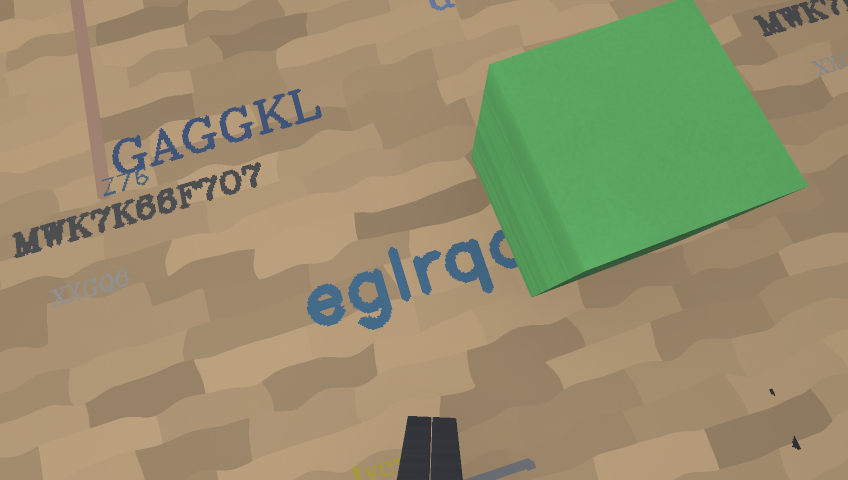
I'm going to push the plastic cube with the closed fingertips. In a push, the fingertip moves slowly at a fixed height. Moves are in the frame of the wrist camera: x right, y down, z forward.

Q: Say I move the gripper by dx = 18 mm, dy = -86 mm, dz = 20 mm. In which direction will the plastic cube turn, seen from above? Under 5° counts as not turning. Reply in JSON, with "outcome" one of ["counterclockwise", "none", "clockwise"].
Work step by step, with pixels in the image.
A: The push goes from [431, 440] to [492, 106].
In the image, it goes mostly up.
The center of mass is at [599, 168]. Projected to the push's height, it's at [581, 187].
The push's line passes left of the center of mass.
Pushing up, left of the center of mass, turns it clockwise.
Answer: {"outcome": "clockwise"}

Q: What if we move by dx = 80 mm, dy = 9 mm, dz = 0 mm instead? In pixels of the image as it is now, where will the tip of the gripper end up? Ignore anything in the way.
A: [766, 476]
